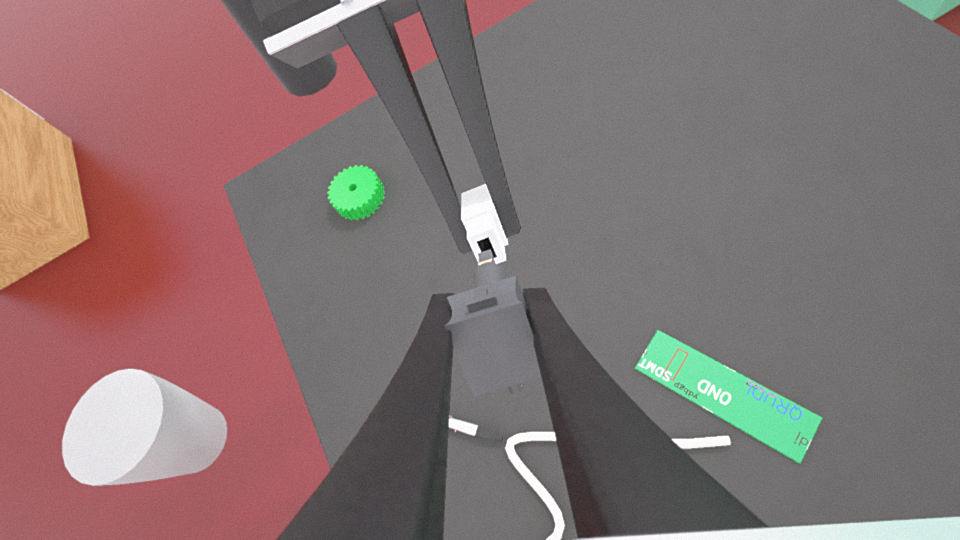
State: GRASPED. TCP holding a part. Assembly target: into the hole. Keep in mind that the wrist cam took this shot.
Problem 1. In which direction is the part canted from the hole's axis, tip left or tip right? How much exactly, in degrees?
0°
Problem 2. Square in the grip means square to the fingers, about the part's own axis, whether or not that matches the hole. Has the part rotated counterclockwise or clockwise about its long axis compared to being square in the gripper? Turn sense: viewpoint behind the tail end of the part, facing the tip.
counterclockwise
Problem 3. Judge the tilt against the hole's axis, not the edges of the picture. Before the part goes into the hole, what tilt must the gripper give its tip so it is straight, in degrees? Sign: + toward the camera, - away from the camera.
+6°
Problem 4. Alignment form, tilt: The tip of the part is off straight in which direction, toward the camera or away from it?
The tip is off straight by 6° away from the camera.
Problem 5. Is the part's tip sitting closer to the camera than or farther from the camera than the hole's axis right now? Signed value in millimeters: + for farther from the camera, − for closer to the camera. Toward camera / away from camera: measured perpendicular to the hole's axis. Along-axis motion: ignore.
0.0
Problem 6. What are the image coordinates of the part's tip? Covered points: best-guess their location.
(488, 261)
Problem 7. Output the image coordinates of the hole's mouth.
(486, 249)
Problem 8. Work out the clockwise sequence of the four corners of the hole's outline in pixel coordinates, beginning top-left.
(476, 241), (488, 236), (497, 256), (485, 261)
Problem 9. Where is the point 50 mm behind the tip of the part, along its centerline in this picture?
(495, 335)
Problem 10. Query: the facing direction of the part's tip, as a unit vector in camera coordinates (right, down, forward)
[-0.02, -0.41, 0.91]
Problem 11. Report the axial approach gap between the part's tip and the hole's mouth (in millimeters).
9.8 mm
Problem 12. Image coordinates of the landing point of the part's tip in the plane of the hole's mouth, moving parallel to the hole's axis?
(487, 249)
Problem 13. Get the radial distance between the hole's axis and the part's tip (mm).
0.0 mm
